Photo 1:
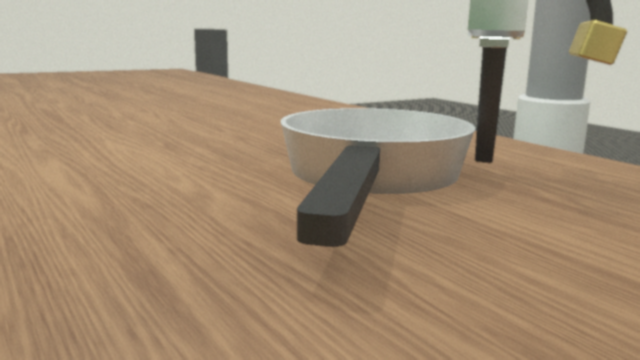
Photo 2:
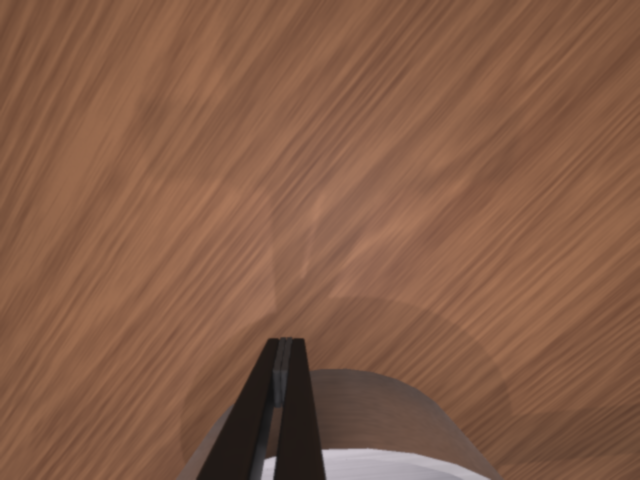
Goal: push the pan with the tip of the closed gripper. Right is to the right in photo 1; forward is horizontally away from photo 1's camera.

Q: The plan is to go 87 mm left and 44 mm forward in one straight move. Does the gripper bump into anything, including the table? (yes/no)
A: yes
